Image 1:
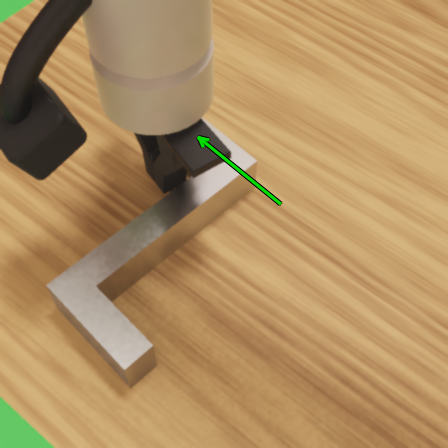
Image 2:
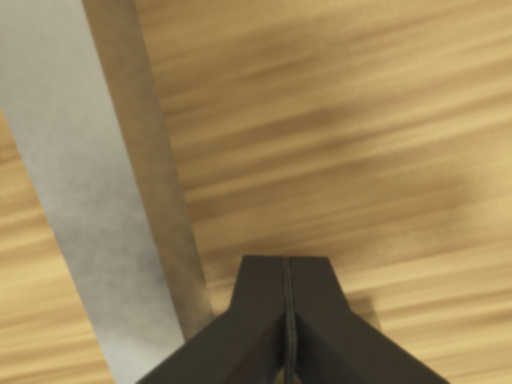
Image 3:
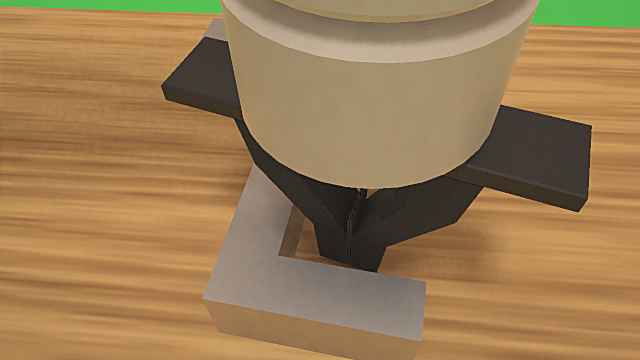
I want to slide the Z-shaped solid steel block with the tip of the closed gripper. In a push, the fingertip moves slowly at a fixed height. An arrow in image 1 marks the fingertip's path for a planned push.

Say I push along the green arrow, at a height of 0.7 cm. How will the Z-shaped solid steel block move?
It slides, and turns counterclockwise by about 30° (seen from above).
